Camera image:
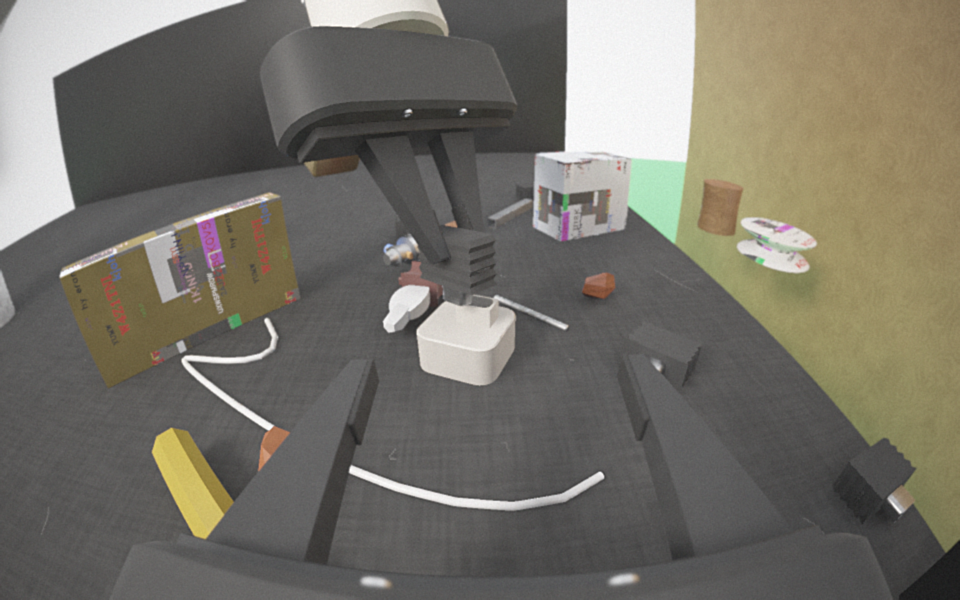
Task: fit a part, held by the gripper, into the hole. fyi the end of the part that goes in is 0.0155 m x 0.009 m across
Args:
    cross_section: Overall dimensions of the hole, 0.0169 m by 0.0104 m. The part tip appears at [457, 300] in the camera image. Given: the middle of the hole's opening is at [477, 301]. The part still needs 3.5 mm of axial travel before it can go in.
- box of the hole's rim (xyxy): [460, 295, 493, 307]
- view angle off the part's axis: 67 deg
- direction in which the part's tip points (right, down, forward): [0.03, 0.92, 0.39]
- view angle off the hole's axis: 61 deg
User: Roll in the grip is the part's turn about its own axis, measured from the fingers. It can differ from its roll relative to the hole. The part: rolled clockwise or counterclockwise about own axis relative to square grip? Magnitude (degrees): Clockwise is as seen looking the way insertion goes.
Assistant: 0 deg
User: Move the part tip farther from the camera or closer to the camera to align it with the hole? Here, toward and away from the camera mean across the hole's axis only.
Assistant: farther
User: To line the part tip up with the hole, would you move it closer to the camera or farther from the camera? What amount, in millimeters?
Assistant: 5.2 mm farther
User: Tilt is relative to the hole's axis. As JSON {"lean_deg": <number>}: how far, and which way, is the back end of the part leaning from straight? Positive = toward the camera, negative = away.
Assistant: {"lean_deg": -5}
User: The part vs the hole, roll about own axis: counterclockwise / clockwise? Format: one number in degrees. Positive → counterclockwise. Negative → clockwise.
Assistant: -20
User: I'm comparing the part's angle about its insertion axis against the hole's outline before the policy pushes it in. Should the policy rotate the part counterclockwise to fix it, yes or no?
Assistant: Yes.
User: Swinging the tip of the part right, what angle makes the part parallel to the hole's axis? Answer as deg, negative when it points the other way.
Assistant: -1
